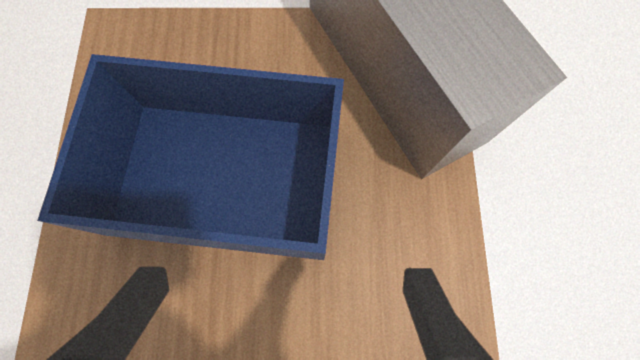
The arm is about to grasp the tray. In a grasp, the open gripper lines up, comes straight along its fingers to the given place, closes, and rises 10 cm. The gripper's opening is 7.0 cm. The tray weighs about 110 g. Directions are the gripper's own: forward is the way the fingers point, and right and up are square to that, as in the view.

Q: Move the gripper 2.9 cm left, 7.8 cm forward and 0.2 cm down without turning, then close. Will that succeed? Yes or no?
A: No

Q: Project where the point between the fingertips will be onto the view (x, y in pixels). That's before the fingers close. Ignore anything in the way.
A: [242, 192]

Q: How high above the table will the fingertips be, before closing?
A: 4.4 cm

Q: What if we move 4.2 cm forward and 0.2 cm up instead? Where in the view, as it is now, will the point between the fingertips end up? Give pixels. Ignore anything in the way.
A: [295, 215]

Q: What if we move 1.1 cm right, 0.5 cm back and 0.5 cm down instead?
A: [322, 304]
